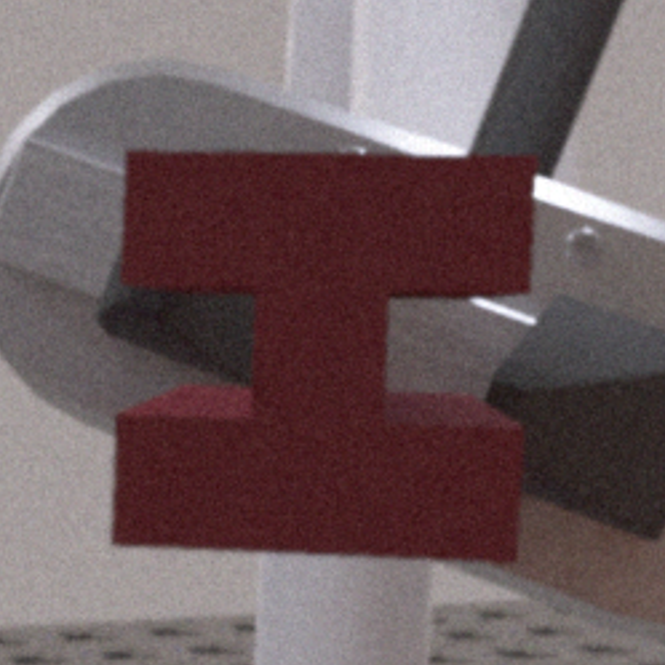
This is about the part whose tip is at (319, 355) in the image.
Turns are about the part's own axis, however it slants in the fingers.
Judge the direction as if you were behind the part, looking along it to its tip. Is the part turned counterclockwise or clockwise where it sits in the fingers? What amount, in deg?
Clockwise, 19.0°

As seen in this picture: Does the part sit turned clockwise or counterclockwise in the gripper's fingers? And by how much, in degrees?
Counterclockwise, 19.0°

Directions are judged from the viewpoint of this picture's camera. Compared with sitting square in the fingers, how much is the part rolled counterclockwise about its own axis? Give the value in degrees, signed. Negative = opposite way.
+19.0
